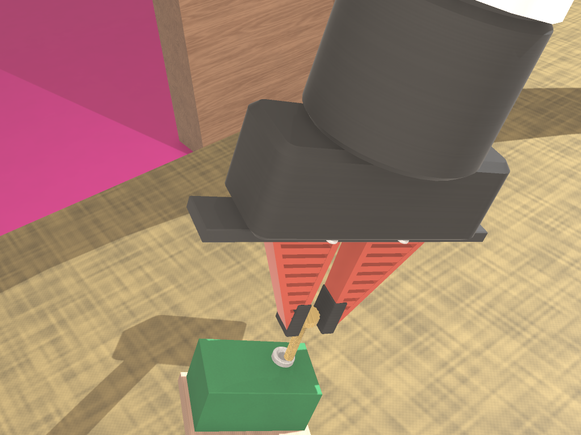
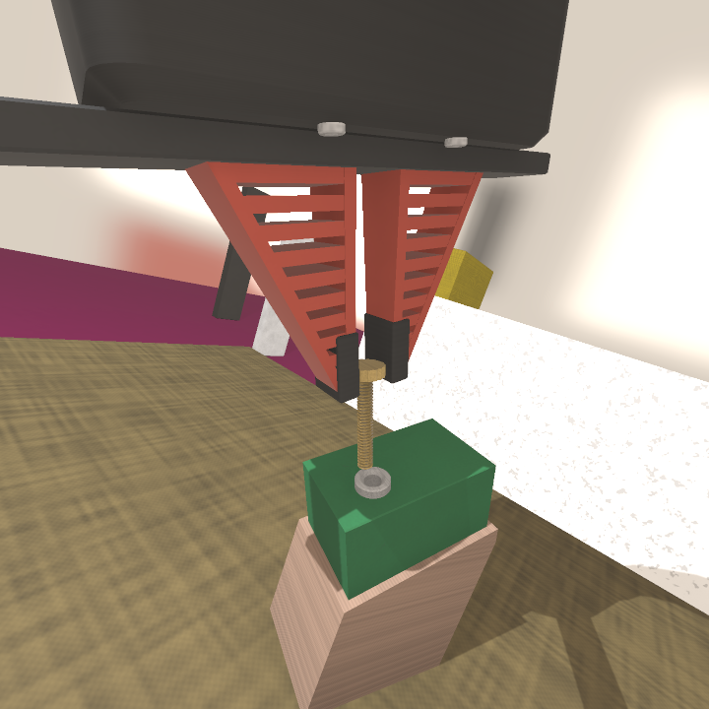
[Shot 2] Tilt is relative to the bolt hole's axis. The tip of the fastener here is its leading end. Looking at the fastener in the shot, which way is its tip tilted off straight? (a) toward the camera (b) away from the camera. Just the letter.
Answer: a
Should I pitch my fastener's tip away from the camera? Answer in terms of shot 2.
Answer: Yes.
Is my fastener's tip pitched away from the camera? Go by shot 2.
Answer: No.
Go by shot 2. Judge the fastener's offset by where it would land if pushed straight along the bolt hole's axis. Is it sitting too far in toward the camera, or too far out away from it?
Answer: Too far out away from it
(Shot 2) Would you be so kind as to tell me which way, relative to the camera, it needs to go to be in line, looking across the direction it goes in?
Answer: Toward the camera
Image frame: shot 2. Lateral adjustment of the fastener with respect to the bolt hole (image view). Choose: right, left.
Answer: Right
